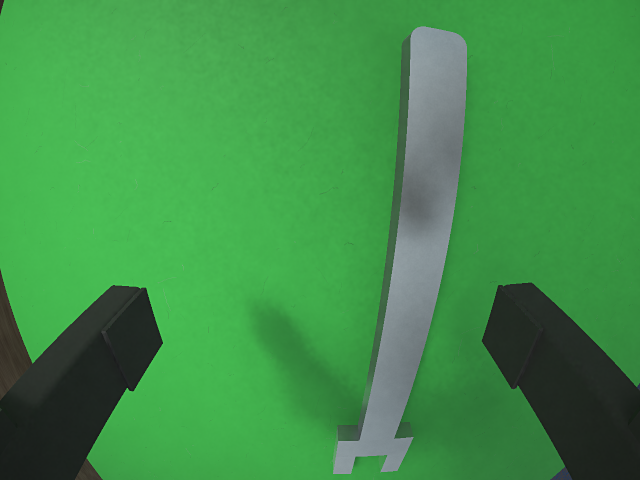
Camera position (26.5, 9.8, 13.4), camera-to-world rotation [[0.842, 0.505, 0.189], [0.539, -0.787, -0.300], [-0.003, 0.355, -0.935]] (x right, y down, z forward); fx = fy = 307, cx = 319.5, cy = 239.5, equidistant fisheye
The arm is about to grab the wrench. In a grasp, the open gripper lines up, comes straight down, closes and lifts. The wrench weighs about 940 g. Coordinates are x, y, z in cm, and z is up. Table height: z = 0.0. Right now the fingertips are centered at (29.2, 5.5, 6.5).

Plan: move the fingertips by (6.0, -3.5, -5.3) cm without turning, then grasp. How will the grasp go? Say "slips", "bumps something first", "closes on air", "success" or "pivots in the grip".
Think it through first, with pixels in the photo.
Open fingertips: (284, 356) and (465, 348)
Their height above the table: 1.2 cm
Way in: clear.
The fingers overlap it by 0.3 cm from their tips.
Width at the pads: 2.4 cm
Once gripped, the pads press on it head-on.
Weight: about 940 g
Center of mass: (395, 355), 0.5 cm horizontally from the middle of where it's gripped
The pads can hold that.
Answer: success
